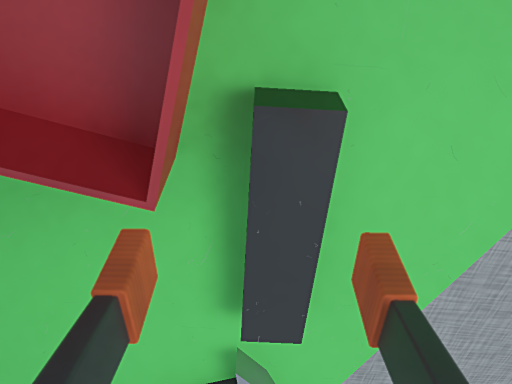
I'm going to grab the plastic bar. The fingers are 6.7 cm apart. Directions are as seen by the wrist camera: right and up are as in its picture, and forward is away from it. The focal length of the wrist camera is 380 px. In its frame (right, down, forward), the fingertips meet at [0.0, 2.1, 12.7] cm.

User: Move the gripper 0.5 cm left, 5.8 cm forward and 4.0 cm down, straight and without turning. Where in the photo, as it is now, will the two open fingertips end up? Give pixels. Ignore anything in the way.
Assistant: [175, 315] and [312, 317]

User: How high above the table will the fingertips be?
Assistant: 6.0 cm

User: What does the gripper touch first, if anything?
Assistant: Nothing

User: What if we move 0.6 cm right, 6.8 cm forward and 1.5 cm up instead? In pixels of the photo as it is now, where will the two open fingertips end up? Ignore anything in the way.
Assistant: [200, 202] and [331, 205]

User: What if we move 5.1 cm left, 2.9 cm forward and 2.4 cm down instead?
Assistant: [50, 301] and [213, 304]

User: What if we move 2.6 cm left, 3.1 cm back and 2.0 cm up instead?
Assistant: [16, 196] and [283, 201]
